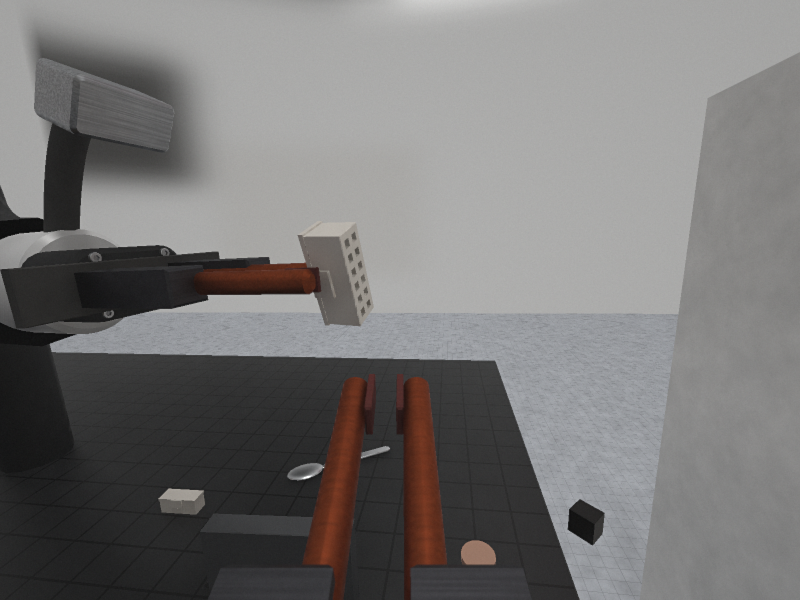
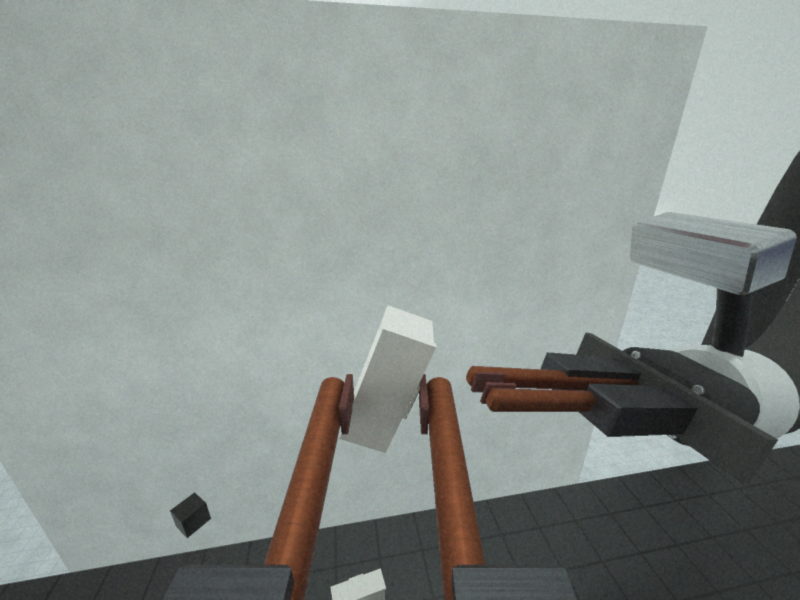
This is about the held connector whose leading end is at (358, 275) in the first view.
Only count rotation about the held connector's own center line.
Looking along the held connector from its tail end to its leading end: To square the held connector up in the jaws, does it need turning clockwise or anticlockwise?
anticlockwise
